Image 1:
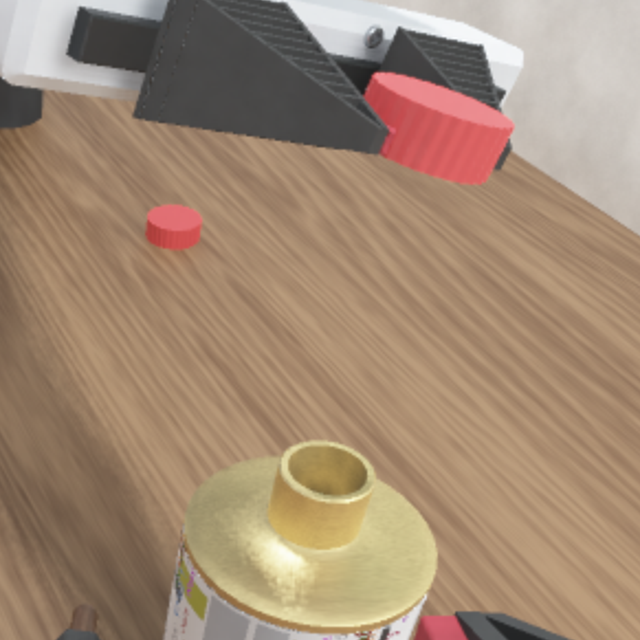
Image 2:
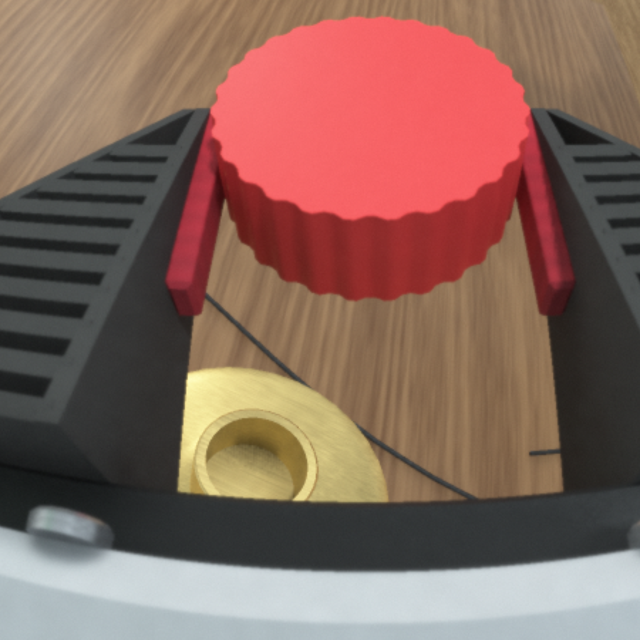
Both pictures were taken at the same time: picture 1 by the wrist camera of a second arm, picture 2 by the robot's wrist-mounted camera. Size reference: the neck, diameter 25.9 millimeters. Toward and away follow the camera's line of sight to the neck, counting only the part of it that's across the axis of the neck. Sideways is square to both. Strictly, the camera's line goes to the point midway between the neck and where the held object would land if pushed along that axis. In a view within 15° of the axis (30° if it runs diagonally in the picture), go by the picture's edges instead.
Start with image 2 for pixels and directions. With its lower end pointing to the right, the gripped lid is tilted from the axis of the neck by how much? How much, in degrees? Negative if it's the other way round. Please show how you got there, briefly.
Lower end at [370, 183]
10 mm back along its center line: [370, 109]
If it were straight, that would be at [398, 112]
The difference has a component of 26.7 px to the left
At about 10.37 px/mm, that's 26.7 / 10.37 = 2.6 mm
Its tail end leans asin(2.6 / 10) = 15° that way, so its lower end points to the right
So: 15
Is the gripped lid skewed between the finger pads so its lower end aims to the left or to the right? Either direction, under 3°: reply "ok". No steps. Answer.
ok
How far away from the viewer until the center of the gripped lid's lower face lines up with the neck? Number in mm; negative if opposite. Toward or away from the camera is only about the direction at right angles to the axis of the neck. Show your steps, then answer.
Image 2: lower end at [370, 183], neck at [257, 462]
Image 1: lower end at [417, 154], neck at [327, 469]
Let g be the gap along the axis, d the offset away from image 2's camera, and s the offset to the right in image 2
s ≈ 0.0 mm
In image 2 it looks 31.0 mm out along the axis: 0.36 g + 0.93 d = 31.0
In image 1 it looks 68.3 mm out along the axis: 0.79 g - 0.52 d - 0.32 s = 68.3
Solving: g = 86.4 mm, d = -0.1 mm
So: 0.1
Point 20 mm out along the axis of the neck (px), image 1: [344, 409]
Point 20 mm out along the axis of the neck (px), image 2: [271, 427]
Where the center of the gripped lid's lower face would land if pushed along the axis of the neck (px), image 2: [256, 463]
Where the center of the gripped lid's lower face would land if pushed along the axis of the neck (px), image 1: [327, 469]
